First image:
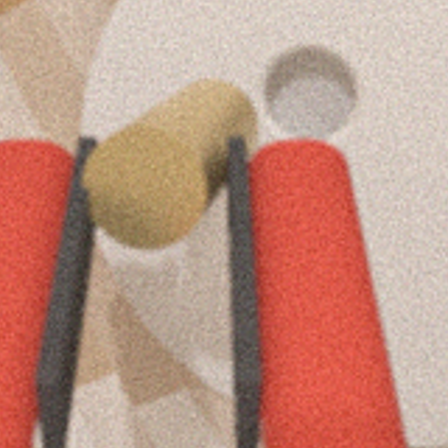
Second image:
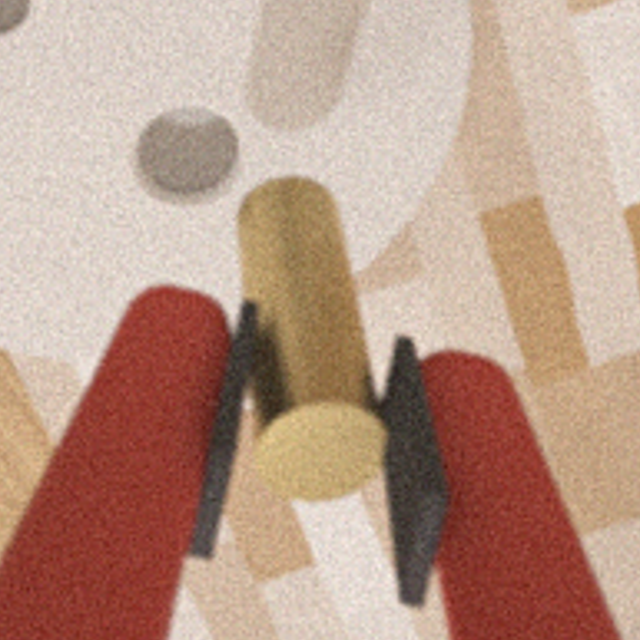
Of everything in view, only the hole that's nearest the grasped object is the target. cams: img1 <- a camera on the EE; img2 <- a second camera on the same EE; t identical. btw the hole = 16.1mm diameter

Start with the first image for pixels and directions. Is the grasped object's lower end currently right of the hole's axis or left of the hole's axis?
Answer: Left
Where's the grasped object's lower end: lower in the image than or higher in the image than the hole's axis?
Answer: Lower
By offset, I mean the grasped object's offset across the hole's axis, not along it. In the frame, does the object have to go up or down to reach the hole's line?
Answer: It has to go up in the frame.
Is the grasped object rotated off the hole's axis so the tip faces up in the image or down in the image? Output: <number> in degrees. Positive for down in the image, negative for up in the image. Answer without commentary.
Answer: 4.6
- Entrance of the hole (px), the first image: (308,96)
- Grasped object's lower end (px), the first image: (211,126)
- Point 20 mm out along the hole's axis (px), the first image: (292,126)
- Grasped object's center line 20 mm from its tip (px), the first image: (185,150)
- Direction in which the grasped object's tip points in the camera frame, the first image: [0.20, -0.12, 0.97]
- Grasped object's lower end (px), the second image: (288,219)
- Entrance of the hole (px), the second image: (189,154)
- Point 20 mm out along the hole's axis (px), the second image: (197,226)
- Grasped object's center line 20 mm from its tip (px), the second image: (301,313)
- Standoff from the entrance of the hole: 17.9 mm
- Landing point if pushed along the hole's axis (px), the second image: (273,156)
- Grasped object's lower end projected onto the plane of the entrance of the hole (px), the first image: (233,100)
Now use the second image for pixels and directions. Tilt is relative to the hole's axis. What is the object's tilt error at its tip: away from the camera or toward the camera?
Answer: The tip is off by 3.9° toward the camera.
